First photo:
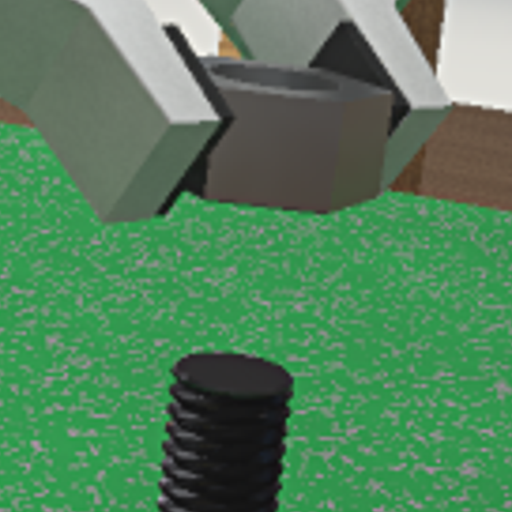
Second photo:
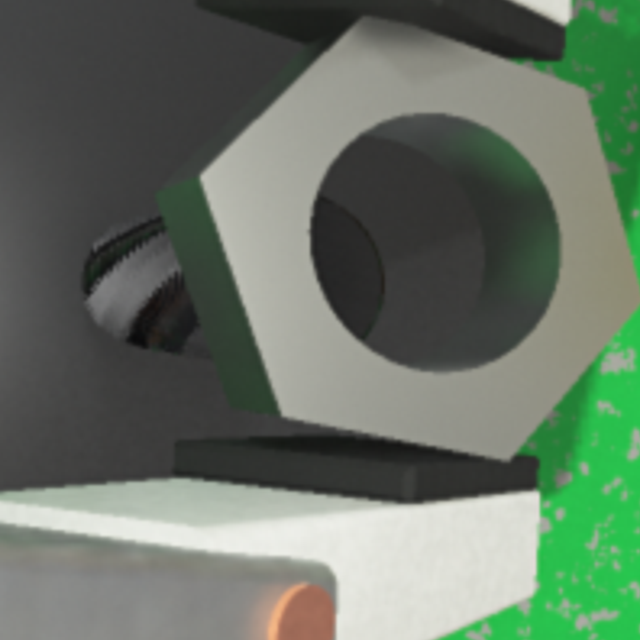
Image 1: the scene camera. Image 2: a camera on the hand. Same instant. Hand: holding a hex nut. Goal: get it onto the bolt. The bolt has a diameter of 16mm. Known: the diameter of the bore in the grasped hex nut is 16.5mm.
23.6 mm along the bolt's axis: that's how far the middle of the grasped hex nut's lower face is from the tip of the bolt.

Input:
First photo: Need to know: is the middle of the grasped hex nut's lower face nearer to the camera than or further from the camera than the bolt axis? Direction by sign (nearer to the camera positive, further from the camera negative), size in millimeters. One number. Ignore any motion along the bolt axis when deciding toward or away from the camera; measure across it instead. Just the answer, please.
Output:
-1.9
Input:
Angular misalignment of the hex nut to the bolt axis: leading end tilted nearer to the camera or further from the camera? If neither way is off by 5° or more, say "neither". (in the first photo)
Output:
neither
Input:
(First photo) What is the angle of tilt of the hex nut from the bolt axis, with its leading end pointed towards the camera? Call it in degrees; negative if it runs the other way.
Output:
0.9
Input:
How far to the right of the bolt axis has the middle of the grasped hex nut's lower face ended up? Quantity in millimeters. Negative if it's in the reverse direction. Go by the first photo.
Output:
0.6
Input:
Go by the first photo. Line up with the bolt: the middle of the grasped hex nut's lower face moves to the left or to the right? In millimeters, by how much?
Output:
Left, 0.6 mm
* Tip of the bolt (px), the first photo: [233, 370]
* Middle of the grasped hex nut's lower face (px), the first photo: [260, 185]
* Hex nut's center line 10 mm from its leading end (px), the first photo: [271, 106]
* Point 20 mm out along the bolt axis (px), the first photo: [251, 216]
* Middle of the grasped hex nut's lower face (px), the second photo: [374, 253]
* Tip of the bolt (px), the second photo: [296, 281]
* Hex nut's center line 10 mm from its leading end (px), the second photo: [422, 246]
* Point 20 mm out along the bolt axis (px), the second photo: [370, 279]
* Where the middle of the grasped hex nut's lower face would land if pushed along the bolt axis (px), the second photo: [285, 258]
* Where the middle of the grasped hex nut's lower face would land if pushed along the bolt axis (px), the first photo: [239, 366]
